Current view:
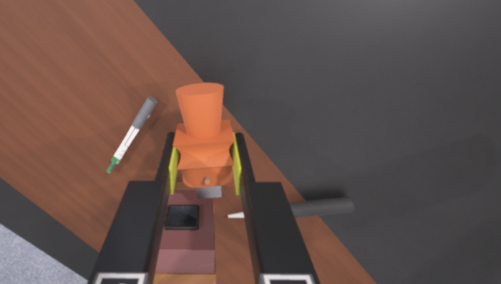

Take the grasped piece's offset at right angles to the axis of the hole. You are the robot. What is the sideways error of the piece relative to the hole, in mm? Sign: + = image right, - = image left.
+19.1 mm
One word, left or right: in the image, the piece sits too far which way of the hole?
right
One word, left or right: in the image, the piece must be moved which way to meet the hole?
left
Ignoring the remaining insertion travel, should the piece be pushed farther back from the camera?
No.
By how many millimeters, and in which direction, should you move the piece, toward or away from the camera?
11.0 mm toward the camera
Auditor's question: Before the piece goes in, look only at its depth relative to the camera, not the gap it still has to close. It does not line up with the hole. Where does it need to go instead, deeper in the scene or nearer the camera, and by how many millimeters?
Nearer the camera, 11.0 mm
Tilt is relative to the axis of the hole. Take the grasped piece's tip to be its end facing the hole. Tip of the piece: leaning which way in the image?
Right
